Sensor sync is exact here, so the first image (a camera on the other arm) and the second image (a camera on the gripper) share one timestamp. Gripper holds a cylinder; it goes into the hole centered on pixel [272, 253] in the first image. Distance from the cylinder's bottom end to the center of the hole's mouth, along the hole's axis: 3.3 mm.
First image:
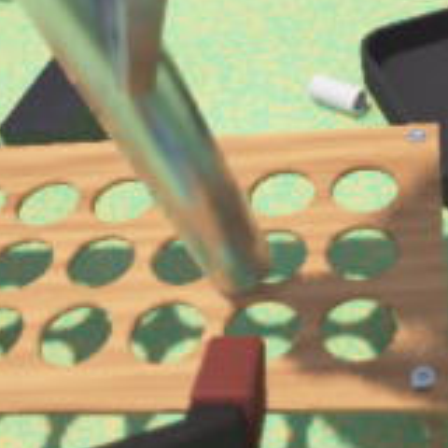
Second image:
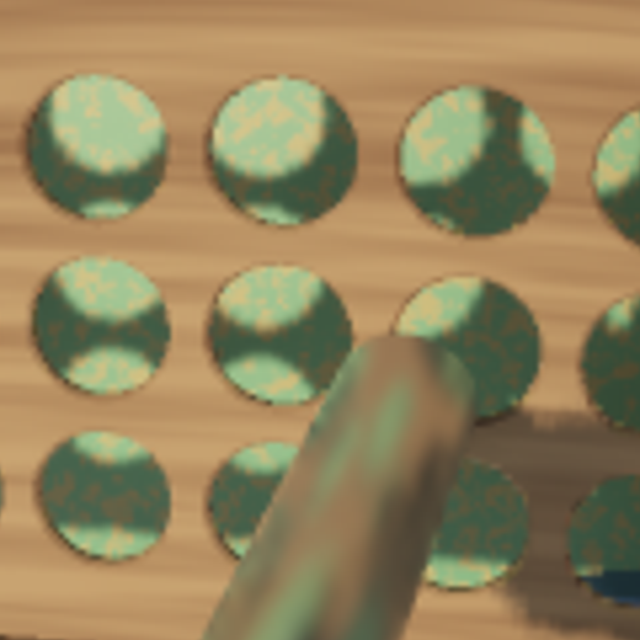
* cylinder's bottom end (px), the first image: [239, 261]
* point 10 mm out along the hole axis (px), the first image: [264, 223]
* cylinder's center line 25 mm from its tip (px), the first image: [200, 196]
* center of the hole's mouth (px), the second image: [467, 350]
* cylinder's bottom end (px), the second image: [405, 400]
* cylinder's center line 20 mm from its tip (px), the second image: [368, 489]
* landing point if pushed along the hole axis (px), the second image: [408, 391]
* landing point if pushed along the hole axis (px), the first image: [242, 271]
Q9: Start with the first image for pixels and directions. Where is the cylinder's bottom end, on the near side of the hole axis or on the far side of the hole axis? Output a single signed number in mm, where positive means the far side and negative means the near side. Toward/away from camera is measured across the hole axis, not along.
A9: -3
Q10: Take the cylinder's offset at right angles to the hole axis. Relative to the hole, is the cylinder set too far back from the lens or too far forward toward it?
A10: Too far forward toward the lens, 3 mm.
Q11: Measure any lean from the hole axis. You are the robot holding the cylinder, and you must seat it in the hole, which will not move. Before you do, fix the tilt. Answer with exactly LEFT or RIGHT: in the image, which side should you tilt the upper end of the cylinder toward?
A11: RIGHT
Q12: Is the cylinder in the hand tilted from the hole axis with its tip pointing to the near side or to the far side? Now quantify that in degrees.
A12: 8° to the far side
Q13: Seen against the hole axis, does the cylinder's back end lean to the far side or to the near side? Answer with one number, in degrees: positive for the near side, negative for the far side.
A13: 8
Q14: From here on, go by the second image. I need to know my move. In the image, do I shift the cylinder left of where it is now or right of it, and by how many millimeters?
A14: Right of it, 5 mm
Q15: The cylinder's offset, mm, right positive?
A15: -5 mm
